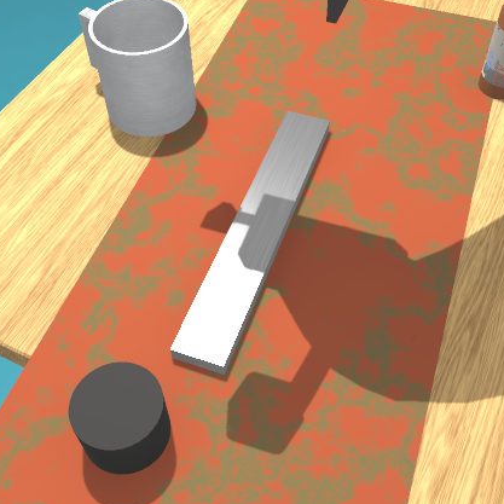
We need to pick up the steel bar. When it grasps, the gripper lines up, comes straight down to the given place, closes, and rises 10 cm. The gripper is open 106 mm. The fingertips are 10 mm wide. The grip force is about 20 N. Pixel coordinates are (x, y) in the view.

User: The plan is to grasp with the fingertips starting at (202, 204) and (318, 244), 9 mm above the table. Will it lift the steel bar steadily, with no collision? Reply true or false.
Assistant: true
